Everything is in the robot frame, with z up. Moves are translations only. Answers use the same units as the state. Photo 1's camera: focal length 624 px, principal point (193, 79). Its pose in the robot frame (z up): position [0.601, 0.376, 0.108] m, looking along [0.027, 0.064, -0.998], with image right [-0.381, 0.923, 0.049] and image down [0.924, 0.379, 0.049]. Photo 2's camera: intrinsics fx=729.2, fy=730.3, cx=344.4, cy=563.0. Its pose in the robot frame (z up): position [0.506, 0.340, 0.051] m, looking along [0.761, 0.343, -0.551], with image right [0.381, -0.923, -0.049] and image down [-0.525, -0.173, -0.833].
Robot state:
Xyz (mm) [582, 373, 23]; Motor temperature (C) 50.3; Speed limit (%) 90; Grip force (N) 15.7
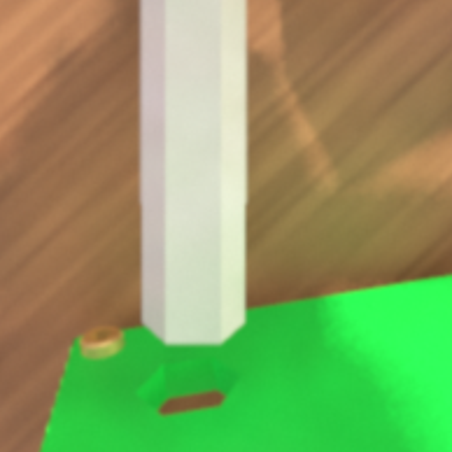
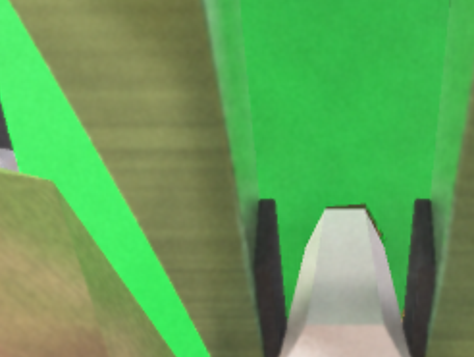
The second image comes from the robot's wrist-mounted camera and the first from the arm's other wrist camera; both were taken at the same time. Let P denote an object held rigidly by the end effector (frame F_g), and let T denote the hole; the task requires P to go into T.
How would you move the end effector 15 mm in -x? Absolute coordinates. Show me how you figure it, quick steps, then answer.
Now at [582, 373, 23]
Move by [-15, 0, 0]
x: 582 - 15 = 567
y: 373 + 0 = 373
z: 23 + 0 = 23
Answer: [567, 373, 23]
